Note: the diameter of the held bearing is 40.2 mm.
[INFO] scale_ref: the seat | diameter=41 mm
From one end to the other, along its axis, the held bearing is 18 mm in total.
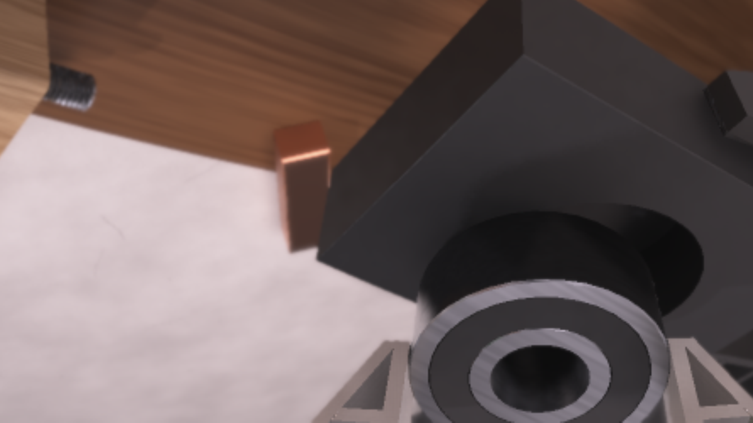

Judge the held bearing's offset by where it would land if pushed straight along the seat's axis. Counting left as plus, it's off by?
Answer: 9 mm

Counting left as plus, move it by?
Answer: -9 mm

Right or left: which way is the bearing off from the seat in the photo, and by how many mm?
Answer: Left, 9 mm

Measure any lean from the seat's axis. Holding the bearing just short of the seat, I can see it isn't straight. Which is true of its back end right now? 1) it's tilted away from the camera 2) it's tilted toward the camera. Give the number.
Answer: 2

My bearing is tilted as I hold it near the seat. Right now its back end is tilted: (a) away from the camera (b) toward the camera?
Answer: b
